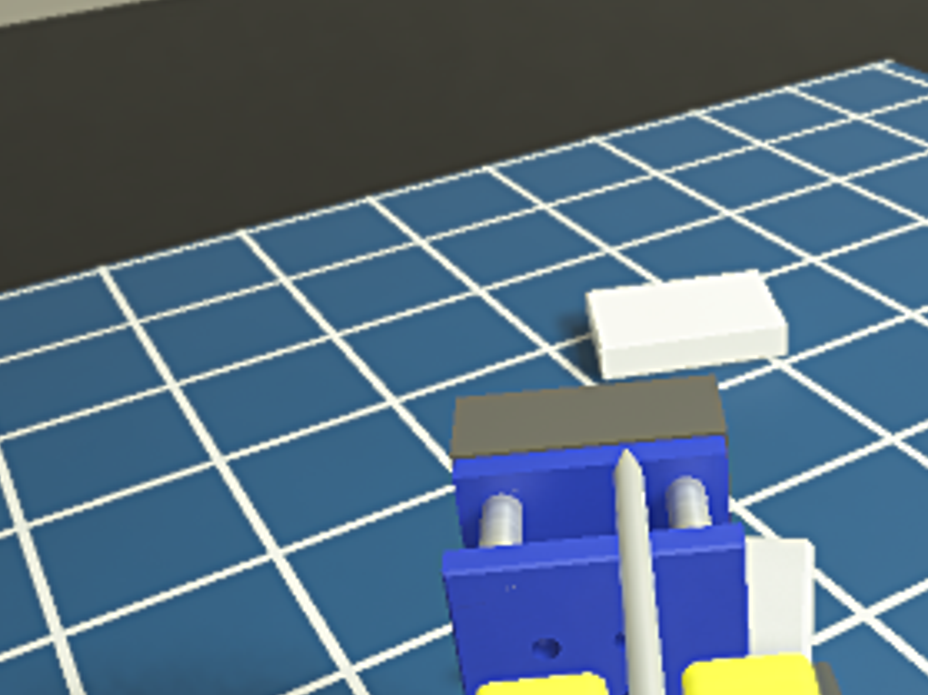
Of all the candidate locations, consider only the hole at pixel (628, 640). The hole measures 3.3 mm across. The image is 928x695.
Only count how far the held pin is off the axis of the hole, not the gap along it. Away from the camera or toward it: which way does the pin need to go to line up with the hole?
away

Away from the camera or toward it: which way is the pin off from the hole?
toward
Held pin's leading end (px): (626, 450)
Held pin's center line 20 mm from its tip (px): (637, 582)
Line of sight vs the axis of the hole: 41°
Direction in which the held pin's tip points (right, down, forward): [-0.08, -0.49, 0.87]
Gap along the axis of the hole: 12 mm
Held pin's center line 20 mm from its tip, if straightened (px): (638, 582)
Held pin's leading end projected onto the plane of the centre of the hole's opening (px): (620, 388)
